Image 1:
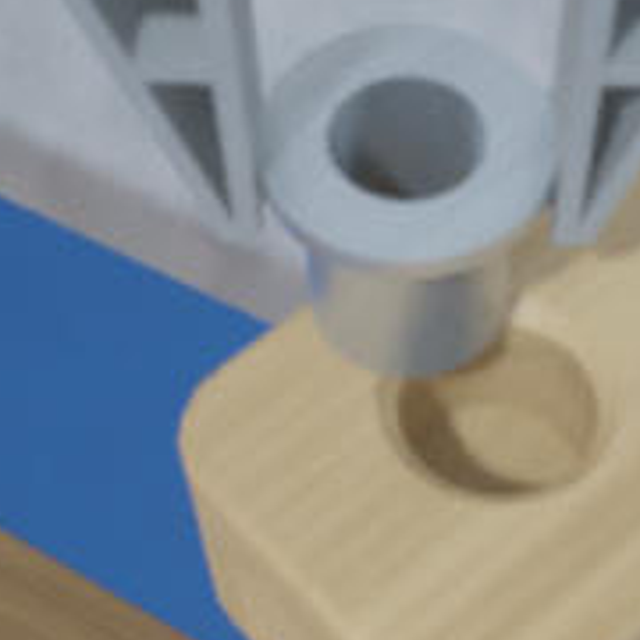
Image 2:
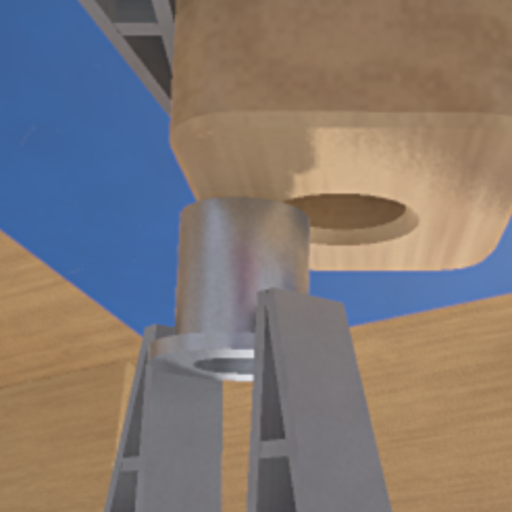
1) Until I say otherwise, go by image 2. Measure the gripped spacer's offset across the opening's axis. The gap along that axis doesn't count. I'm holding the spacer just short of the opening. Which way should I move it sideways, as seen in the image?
Right.
